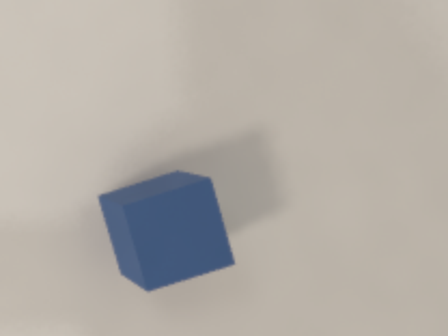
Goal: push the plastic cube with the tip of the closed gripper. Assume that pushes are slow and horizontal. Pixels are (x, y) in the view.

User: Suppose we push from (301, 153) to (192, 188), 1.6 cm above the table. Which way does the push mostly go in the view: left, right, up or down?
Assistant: left

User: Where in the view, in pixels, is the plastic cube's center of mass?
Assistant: (163, 228)

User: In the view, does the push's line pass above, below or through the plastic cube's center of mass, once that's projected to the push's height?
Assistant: Above it

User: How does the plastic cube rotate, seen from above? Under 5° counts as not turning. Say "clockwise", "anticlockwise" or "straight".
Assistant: anticlockwise
